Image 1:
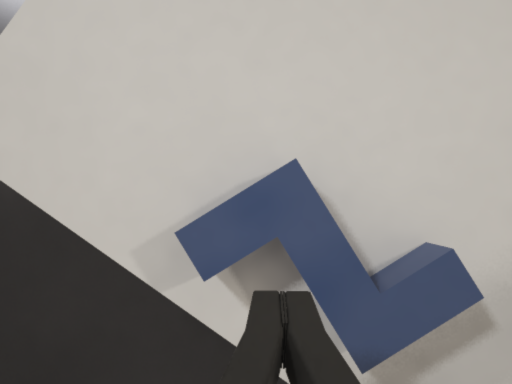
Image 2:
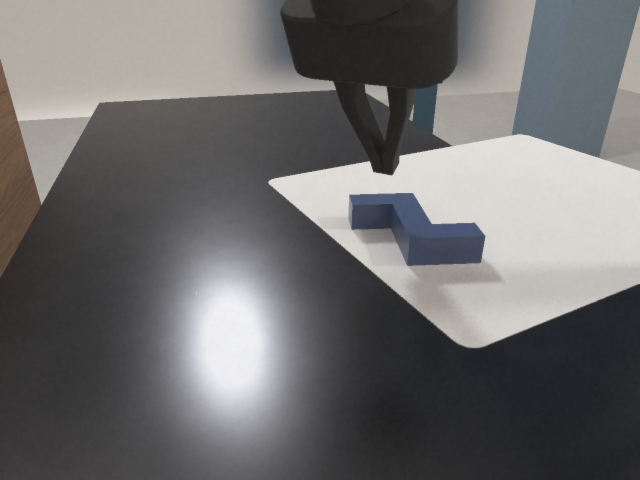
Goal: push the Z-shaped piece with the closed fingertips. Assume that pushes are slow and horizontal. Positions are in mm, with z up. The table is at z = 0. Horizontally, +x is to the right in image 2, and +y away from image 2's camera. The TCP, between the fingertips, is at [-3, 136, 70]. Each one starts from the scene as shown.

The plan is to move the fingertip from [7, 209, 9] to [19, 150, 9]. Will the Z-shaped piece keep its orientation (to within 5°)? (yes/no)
yes

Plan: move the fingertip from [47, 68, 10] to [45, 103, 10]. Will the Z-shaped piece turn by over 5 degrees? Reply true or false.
true

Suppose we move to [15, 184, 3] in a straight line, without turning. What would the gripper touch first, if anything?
The Z-shaped piece

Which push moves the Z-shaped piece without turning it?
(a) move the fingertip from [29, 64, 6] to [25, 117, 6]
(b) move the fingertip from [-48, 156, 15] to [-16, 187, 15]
(a)

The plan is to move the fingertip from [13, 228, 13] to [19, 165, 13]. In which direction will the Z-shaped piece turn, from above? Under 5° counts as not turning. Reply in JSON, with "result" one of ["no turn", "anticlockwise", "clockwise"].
{"result": "no turn"}

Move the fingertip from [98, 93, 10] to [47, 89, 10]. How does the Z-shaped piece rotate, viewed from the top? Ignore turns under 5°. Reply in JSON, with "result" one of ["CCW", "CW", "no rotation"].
{"result": "CW"}
